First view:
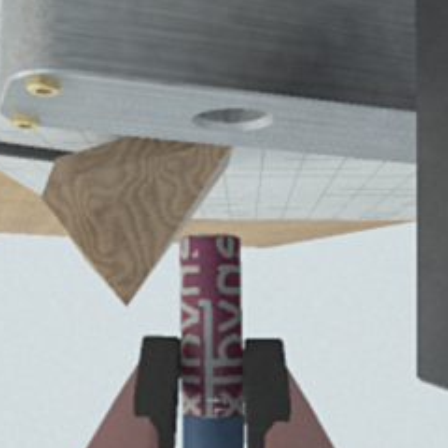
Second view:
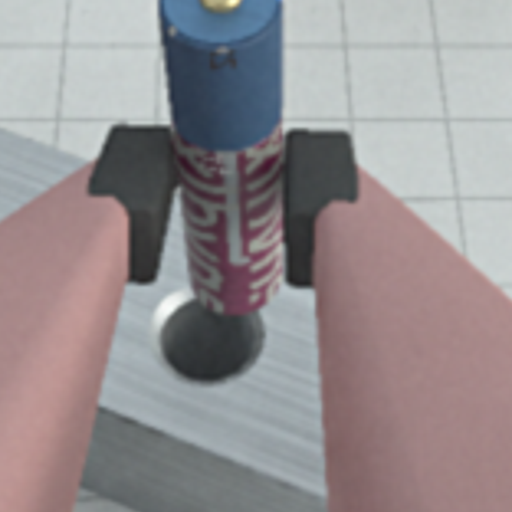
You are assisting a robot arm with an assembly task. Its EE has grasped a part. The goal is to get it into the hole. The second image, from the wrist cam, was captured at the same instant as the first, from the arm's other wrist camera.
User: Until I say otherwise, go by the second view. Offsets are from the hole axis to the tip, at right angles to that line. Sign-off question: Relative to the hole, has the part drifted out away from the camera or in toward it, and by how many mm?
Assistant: In toward the camera, 4.1 mm
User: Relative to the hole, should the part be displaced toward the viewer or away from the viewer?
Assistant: Away from the viewer
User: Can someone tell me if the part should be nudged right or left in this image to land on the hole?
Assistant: It should be nudged left.
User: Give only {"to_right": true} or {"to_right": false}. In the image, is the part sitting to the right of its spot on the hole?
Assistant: {"to_right": true}
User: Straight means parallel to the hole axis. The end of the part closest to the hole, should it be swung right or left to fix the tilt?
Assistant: It should be swung left.
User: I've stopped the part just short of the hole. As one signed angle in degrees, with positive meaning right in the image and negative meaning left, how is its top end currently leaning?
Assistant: -2°
